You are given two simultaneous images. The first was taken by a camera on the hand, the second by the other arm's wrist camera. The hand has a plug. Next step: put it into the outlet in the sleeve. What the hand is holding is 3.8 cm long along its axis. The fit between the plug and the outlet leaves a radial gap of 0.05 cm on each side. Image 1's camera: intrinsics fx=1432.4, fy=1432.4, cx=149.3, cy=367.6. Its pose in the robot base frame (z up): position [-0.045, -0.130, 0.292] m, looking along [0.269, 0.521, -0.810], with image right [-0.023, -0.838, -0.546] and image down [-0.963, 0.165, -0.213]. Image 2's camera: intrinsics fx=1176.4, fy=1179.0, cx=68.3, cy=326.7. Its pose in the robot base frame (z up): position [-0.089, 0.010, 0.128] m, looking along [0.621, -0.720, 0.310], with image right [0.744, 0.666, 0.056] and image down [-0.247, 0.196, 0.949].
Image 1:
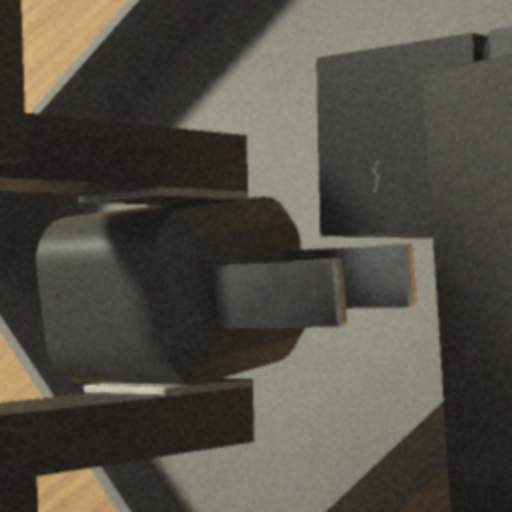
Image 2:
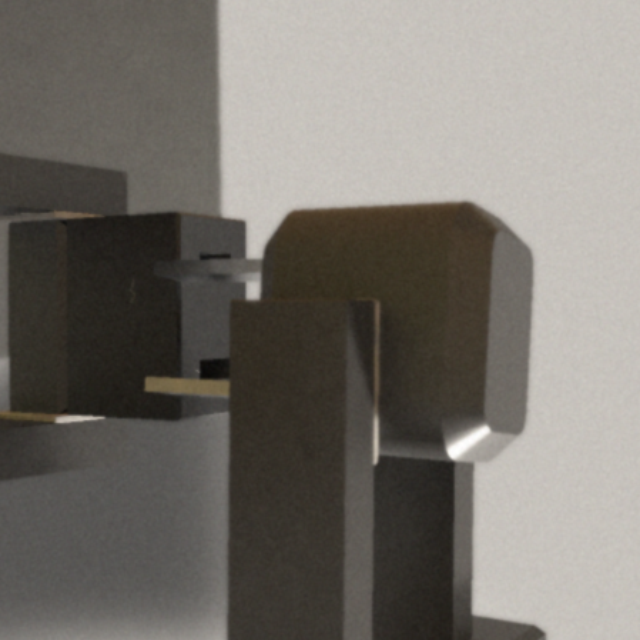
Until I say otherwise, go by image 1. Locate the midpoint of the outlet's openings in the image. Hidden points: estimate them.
(388, 154)
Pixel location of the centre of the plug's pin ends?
(378, 283)
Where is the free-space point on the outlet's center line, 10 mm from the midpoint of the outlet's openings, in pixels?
(305, 163)
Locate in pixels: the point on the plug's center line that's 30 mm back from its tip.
(148, 290)
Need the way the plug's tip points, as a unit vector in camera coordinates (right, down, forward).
[0.75, 0.01, -0.67]
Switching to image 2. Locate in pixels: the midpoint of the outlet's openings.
(215, 316)
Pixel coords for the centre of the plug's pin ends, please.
(162, 328)
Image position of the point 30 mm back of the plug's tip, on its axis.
(426, 333)
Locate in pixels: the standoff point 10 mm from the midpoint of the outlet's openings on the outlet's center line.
(291, 316)
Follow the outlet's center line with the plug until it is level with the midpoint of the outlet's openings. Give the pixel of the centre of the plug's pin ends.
(158, 328)
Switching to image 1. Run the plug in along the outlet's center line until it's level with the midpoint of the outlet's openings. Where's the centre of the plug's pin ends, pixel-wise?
(383, 283)
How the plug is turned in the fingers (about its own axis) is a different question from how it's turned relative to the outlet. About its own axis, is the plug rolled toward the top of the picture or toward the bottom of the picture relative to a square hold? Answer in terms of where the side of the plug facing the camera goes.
Down
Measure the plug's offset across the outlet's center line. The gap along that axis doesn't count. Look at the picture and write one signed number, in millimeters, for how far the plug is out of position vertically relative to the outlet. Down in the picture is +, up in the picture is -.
+12.4 mm
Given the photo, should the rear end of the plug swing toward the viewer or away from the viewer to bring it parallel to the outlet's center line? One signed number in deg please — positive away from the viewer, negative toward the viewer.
1
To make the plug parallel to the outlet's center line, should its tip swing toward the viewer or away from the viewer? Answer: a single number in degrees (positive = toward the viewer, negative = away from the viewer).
1
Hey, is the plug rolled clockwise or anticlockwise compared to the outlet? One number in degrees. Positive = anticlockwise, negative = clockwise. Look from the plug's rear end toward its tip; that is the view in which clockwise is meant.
-7
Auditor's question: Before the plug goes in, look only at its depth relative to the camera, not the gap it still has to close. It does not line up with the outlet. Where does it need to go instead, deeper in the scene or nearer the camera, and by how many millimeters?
Deeper in the scene, 2.0 mm
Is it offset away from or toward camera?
Toward
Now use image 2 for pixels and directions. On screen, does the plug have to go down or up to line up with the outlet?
Up
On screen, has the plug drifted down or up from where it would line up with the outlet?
Down
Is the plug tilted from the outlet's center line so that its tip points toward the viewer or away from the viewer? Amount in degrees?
0°
